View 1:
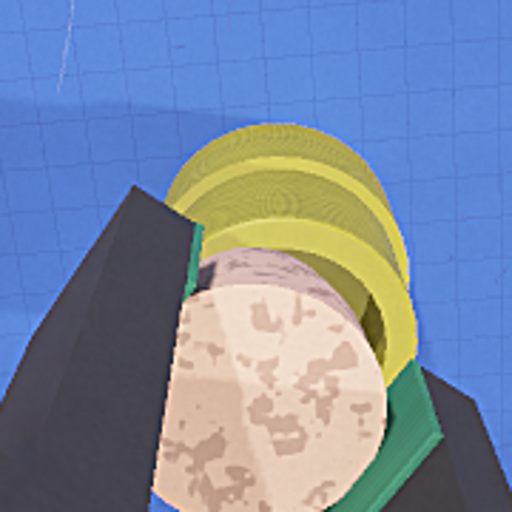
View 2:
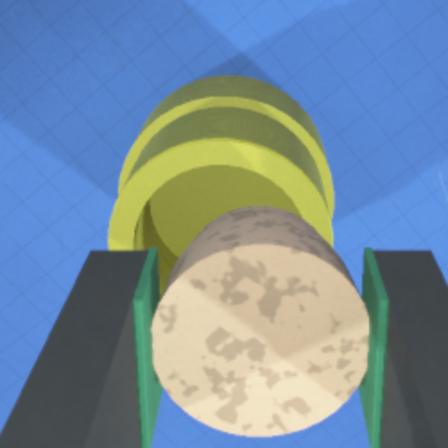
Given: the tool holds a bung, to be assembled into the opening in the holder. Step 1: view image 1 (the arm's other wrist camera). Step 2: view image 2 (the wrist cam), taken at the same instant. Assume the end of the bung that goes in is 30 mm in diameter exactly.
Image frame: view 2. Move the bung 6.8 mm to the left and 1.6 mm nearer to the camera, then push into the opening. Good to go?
Yes. It's already straight, so go ahead.
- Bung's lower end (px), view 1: (251, 332)
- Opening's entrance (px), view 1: (281, 346)
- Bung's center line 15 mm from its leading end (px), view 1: (251, 381)
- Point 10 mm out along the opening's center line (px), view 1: (283, 380)
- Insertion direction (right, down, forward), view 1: [0.00, -0.34, 0.94]
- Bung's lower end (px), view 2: (258, 274)
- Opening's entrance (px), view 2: (220, 248)
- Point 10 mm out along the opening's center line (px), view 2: (218, 271)
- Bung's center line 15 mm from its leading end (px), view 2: (260, 318)
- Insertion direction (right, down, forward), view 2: [0.00, -0.34, 0.94]
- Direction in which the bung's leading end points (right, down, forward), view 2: [-0.02, -0.37, 0.93]
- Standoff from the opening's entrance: 6.4 mm
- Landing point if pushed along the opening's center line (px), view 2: (258, 258)
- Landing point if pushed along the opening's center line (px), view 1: (251, 312)
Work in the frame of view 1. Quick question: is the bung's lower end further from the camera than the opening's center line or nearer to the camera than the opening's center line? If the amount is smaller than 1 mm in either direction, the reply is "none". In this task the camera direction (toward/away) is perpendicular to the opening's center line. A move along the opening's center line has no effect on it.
Nearer
